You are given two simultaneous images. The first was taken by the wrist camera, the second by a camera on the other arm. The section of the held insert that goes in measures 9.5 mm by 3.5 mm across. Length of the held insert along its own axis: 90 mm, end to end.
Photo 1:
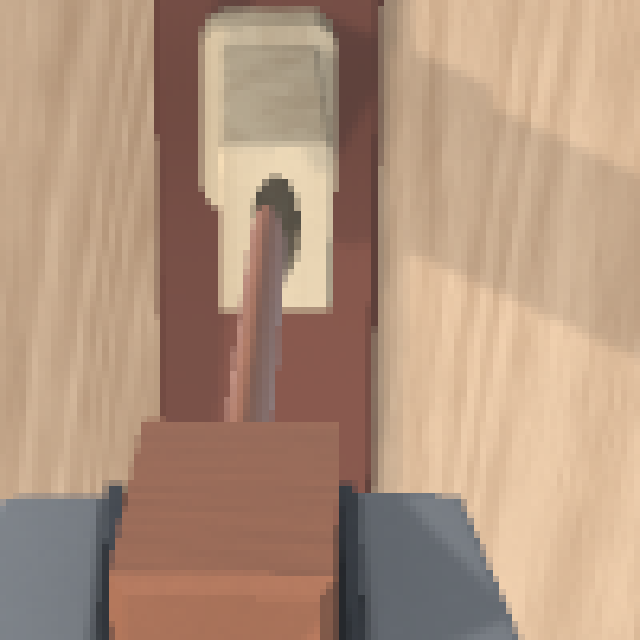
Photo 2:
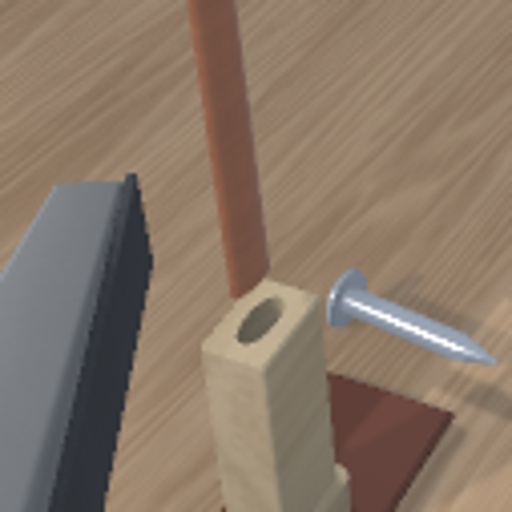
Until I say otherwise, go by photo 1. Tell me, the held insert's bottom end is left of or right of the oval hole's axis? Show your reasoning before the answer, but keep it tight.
Tip at x=266, y=254, oval hole at x=275, y=229
Gap along the axis ≈ 7.5 mm
Pushed straight in, it lands at x=265, y=229
Its miss has a component of 10.4 px left
Scale that way ≈ 10.35 px/mm
Offset = 10.4 / 10.35 = 1.0 mm
Answer: left
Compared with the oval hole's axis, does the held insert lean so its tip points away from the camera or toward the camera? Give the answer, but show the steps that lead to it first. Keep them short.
If it were straight, the held insert would be seen about 19° from end-on
It's seen about 16° from end-on
Its tail end leans 19 - 16 = 3° toward the camera, so its tip points away from the camera
Answer: away
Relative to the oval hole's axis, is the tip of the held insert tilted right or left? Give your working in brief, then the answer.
Tip at x=266, y=254
50 mm back along its center line: x=247, y=443
If it were straight, that would be at x=277, y=469
The difference has a component of 28.3 px left
At about 13.39 px/mm, that's 28.3 / 13.39 = 2.1 mm
Its tail end leans asin(2.1 / 50) = 2° that way, so its tip points right
Answer: right
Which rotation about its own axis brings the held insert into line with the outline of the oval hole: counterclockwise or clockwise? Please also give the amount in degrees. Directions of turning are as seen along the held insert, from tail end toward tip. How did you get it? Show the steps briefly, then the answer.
Across its tip, its midline runs from x=248, y=254 to x=285, y=254
Matched to the oval hole, that would run from x=248, y=254 to x=285, y=254
So it's rolled about 0°
Answer: 0°
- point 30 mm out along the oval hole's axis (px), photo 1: x=282, y=339
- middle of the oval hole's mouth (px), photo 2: x=261, y=320
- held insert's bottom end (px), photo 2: x=250, y=279
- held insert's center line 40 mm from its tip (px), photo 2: x=216, y=36
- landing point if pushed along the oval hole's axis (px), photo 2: x=255, y=318
